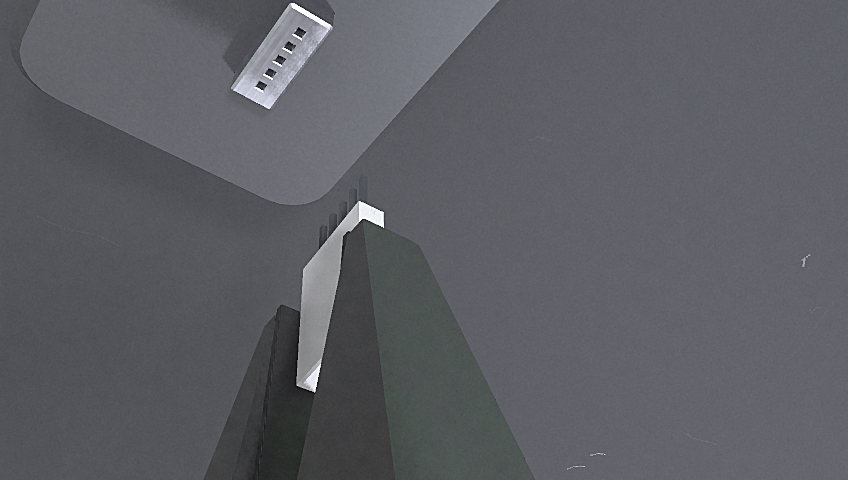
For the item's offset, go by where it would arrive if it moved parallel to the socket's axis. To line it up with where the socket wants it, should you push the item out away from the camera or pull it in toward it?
Pull in

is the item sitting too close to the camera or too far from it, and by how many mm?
too far from the camera, 12.9 mm

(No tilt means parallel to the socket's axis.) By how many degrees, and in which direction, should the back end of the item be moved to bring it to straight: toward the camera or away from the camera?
4°, away from the camera

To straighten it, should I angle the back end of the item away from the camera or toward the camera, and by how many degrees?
Away from the camera, 4 degrees

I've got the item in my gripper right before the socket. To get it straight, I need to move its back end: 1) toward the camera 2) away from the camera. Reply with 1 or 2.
2

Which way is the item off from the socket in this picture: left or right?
right

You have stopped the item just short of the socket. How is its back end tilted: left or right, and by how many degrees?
Right, 2°
